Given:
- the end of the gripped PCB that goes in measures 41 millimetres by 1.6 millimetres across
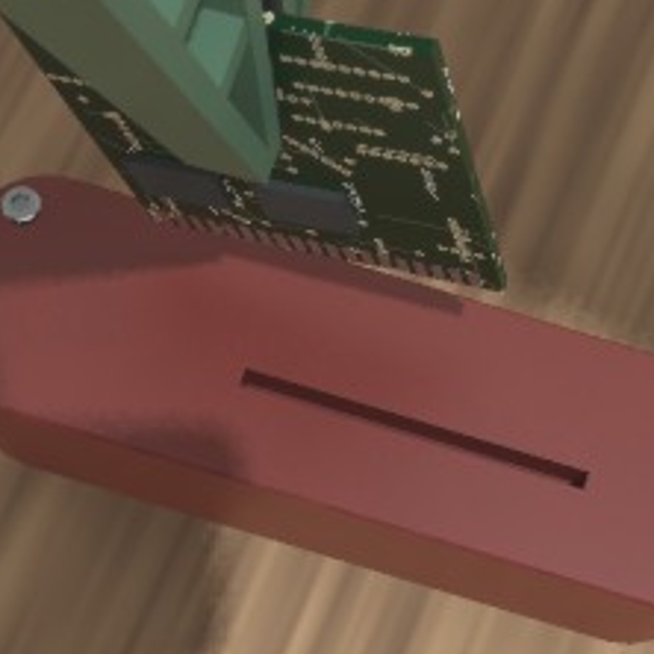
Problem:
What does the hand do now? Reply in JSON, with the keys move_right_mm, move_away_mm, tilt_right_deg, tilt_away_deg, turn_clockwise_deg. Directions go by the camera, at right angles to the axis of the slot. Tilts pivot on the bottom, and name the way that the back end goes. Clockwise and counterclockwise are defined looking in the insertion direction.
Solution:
{"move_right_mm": 12.4, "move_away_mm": -14.9, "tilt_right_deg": 14, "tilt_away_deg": -1, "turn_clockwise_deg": 0}
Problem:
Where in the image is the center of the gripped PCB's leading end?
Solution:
[326, 250]
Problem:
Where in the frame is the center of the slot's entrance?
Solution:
[414, 428]
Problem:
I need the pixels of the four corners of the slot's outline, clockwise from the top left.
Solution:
[245, 368], [589, 472], [584, 490], [239, 385]
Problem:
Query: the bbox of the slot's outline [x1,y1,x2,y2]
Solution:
[239, 368, 589, 490]
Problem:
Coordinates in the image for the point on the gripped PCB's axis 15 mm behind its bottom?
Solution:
[292, 187]
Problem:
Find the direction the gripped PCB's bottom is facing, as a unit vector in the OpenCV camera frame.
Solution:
[0.17, 0.29, 0.94]
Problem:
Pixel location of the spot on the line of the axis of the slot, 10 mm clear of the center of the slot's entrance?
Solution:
[420, 404]
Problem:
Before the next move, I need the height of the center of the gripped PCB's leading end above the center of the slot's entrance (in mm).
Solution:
13.7 mm
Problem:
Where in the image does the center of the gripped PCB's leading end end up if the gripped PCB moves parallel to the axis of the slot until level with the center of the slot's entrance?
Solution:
[324, 293]
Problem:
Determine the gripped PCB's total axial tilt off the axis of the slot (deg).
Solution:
14 degrees
